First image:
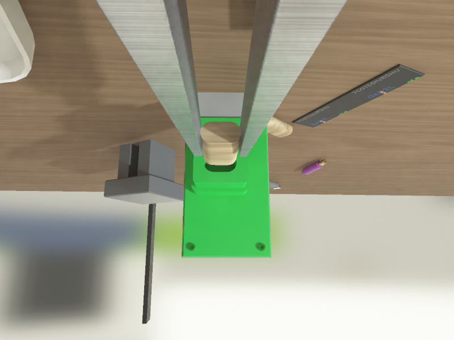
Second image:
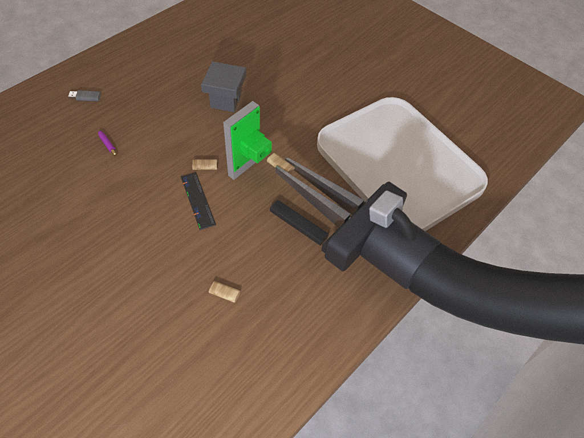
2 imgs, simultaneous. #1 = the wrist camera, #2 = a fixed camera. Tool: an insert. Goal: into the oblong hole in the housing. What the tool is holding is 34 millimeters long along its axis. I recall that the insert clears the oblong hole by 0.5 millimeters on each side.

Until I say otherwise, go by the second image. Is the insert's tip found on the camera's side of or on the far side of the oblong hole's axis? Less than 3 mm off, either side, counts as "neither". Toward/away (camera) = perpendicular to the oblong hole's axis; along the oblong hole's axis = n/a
neither

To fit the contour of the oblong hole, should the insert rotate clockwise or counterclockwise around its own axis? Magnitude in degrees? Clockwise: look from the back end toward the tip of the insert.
0°
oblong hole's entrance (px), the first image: (220, 162)
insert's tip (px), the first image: (220, 156)
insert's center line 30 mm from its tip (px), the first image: (220, 135)
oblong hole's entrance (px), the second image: (264, 152)
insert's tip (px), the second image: (271, 157)
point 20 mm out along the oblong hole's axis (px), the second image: (275, 160)
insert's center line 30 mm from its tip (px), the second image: (288, 169)
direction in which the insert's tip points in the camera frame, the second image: [-0.75, -0.57, 0.34]
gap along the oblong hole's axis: 0.0120 m
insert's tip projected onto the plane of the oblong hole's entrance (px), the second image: (264, 152)
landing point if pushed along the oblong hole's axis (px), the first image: (220, 162)

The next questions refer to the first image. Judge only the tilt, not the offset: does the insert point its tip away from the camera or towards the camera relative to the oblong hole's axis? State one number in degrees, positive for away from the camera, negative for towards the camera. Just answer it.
0

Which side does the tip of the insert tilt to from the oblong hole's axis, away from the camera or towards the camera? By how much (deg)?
0°
